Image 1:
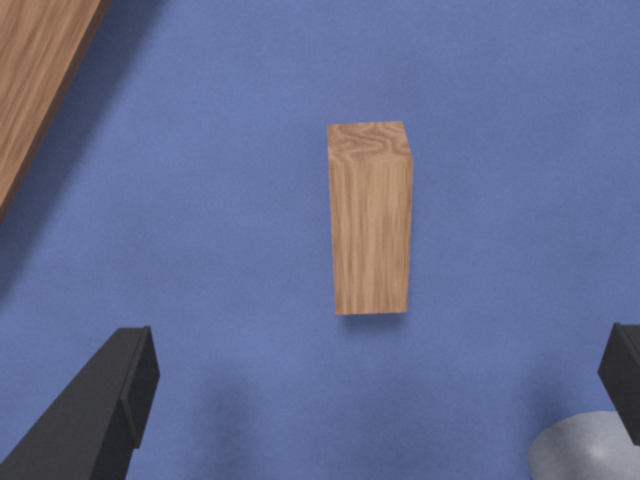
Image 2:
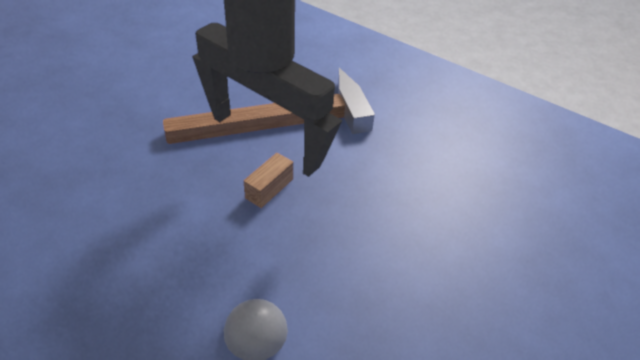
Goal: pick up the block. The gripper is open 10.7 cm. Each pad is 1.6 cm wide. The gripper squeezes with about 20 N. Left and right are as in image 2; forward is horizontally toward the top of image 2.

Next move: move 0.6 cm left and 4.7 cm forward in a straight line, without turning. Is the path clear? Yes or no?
Yes
